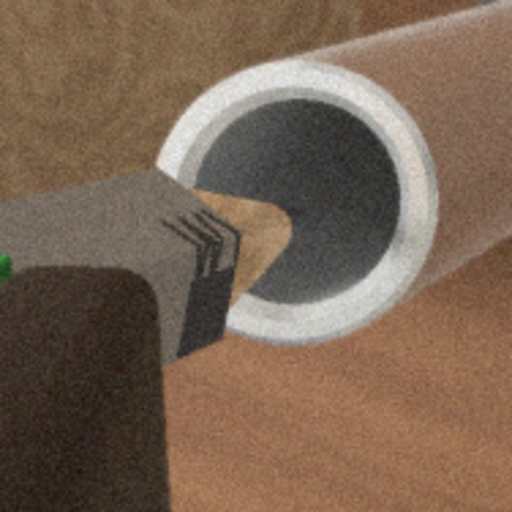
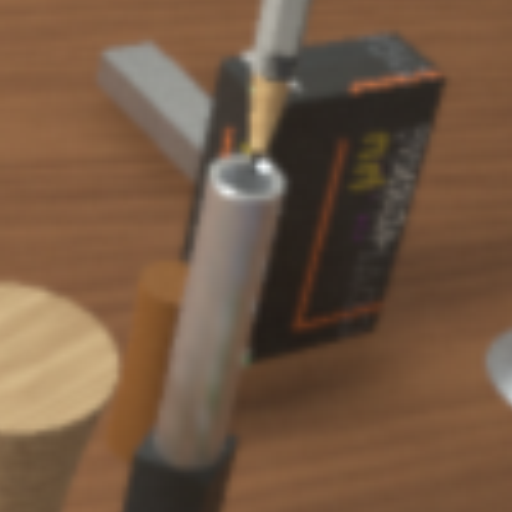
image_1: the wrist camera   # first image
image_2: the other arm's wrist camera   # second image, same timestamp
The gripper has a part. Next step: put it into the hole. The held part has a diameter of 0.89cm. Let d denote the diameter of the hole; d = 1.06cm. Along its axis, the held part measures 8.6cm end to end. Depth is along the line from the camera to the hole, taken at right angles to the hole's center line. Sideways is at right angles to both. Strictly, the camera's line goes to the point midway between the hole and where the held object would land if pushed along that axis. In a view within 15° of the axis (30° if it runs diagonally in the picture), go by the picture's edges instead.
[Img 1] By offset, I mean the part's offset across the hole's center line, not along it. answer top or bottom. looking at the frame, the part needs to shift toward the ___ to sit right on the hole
top

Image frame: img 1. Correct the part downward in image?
No

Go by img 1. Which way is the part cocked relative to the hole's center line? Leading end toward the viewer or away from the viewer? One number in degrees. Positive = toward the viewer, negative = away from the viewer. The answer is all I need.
-5

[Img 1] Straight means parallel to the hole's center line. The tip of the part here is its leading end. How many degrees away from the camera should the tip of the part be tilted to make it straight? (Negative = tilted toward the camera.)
-5°

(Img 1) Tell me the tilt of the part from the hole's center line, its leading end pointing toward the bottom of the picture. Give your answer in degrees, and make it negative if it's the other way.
2

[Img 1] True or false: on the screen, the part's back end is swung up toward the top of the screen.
True
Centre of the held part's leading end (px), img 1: [296, 219]
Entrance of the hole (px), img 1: [291, 203]
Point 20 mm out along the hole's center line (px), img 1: [114, 281]
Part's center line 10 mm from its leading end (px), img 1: [230, 242]
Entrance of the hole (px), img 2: [247, 176]
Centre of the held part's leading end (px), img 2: [253, 172]
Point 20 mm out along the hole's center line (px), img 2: [267, 86]
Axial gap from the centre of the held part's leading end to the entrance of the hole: 1.1 mm
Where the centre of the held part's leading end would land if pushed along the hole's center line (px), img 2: [252, 177]
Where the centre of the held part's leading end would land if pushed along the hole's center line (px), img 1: [304, 215]
